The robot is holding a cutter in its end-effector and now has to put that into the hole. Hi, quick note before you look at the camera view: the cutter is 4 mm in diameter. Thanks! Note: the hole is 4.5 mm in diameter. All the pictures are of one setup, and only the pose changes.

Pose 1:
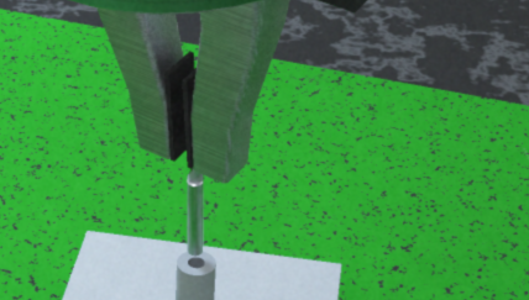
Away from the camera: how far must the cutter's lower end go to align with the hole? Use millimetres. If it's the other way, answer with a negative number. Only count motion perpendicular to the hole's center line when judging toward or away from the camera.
-1.5
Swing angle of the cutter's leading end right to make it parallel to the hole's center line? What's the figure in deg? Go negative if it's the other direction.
-1.7
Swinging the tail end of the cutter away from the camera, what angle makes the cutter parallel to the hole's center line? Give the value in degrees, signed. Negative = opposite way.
6.4
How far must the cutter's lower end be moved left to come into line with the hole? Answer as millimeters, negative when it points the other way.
-0.4
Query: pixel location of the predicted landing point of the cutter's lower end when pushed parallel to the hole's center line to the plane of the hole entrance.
(194, 258)
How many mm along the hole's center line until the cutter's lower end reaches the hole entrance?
2.4 mm

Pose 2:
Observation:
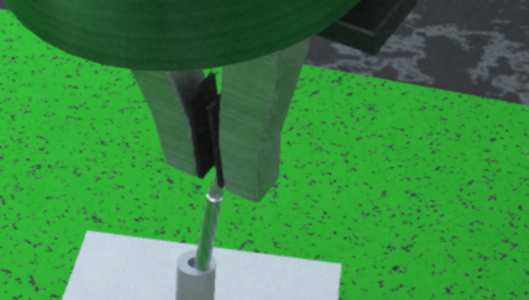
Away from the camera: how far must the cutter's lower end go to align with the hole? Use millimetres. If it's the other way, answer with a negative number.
2.1
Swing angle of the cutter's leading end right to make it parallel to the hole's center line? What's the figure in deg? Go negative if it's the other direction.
5.8
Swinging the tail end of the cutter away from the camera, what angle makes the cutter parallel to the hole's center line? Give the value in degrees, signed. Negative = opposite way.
5.4
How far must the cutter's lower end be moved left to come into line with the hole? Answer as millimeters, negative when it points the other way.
1.4
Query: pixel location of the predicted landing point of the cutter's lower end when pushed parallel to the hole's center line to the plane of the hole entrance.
(201, 268)
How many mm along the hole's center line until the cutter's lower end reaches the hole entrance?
0.4 mm

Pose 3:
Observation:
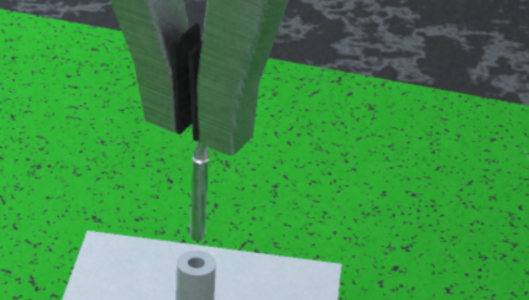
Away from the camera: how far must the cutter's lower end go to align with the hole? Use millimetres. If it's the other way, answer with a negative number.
0.0
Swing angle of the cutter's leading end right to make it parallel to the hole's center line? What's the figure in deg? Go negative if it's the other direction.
0.0
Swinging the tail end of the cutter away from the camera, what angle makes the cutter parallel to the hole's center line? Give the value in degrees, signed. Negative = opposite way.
0.0
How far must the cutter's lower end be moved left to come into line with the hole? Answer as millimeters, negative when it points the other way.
0.0
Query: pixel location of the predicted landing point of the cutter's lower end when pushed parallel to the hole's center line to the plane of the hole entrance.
(196, 262)
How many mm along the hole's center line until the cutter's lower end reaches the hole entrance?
8.2 mm

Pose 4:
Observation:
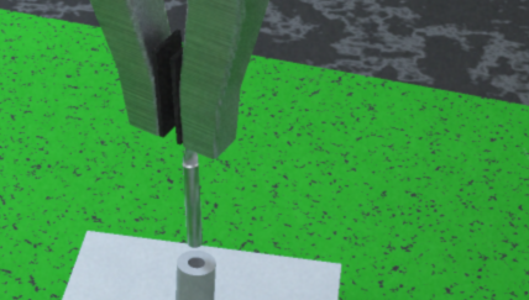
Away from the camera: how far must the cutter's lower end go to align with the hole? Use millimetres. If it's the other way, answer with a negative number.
-2.8
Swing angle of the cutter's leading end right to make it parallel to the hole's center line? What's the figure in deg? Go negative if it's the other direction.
-4.6
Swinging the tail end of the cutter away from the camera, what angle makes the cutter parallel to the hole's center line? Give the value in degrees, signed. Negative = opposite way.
-3.2
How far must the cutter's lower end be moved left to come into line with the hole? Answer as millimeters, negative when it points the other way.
-0.5
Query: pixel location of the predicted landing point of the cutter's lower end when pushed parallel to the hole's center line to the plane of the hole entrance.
(194, 255)
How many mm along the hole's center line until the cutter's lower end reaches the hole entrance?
3.7 mm

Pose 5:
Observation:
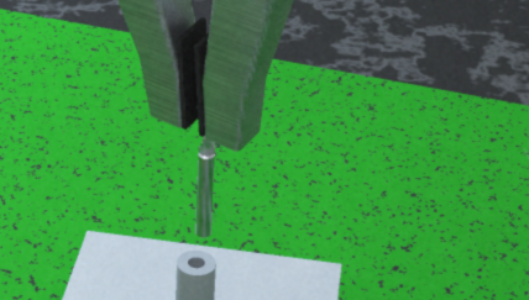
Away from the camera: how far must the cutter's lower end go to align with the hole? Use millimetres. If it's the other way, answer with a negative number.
2.2
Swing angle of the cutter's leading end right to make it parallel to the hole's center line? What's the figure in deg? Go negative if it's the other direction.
0.0
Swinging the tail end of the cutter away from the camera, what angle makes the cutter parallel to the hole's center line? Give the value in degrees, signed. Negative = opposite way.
0.0
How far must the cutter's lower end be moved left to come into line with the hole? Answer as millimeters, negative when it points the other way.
1.4
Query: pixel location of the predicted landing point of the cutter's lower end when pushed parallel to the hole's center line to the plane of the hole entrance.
(201, 268)
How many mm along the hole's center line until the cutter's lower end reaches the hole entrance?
11.1 mm

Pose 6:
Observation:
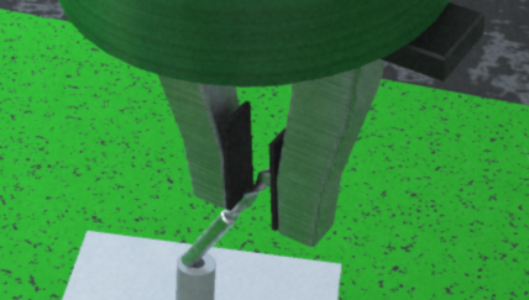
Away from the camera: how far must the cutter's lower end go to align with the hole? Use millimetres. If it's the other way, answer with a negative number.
0.8
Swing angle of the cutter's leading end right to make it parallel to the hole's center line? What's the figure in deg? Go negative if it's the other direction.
23.4
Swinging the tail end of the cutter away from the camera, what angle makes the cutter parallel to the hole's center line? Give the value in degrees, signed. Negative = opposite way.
21.1
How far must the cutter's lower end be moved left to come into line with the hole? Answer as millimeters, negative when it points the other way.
-2.2
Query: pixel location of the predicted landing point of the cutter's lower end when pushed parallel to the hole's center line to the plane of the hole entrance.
(187, 264)
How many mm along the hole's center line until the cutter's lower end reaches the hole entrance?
1.0 mm
